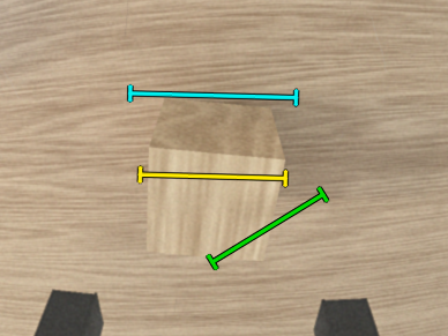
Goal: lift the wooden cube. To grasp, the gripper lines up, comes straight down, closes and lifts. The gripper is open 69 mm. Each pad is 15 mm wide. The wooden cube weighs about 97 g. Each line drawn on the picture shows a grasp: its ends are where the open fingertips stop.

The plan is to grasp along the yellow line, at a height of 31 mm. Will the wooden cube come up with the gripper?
Yes
